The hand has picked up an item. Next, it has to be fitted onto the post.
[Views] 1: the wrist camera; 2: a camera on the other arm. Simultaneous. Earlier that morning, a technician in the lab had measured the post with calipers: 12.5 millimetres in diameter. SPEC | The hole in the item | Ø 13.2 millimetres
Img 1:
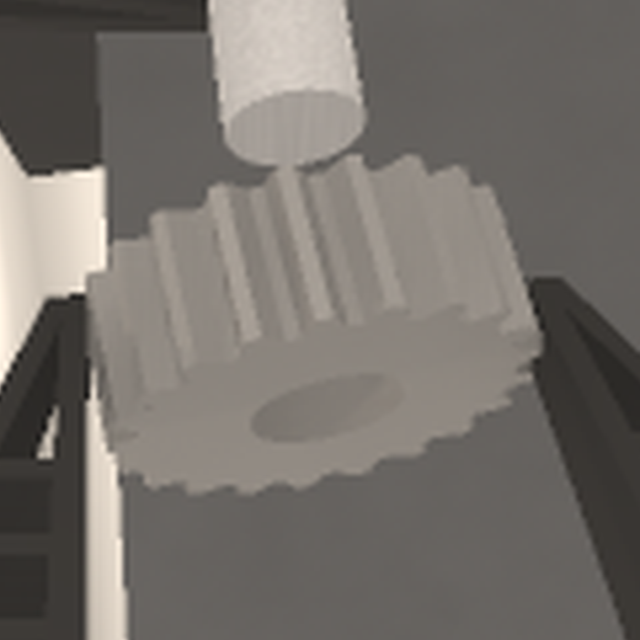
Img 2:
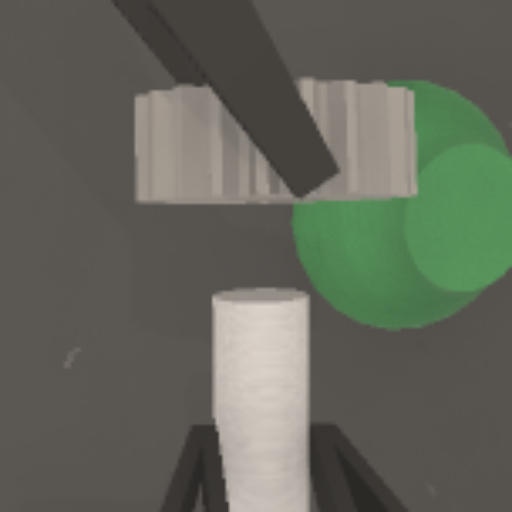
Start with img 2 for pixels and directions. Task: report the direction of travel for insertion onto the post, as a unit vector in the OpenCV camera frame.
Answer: [0.02, 1.00, -0.02]
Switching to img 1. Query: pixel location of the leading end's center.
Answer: (292, 269)
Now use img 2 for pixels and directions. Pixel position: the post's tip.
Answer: (260, 295)
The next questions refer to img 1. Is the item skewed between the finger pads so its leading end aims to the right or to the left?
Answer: Left
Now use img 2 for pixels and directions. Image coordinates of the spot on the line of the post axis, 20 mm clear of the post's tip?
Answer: (257, 145)
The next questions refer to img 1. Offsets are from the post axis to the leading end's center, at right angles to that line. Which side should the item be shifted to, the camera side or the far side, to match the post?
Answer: The camera side, 1.8 mm.
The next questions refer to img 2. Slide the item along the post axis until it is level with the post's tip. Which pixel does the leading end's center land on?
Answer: (277, 296)
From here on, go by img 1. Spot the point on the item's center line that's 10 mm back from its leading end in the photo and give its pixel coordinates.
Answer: (319, 373)
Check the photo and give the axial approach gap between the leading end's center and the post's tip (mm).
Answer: 12.9
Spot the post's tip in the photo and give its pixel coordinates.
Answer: (295, 128)
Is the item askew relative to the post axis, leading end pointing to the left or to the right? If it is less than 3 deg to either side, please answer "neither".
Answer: Left
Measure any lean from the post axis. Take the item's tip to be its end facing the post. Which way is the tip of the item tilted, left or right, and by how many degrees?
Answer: Left, 6 degrees
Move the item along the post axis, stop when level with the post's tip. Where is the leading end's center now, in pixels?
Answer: (274, 142)
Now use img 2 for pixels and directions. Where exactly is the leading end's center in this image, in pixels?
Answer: (276, 199)
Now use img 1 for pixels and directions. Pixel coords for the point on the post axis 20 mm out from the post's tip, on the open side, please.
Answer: (325, 330)
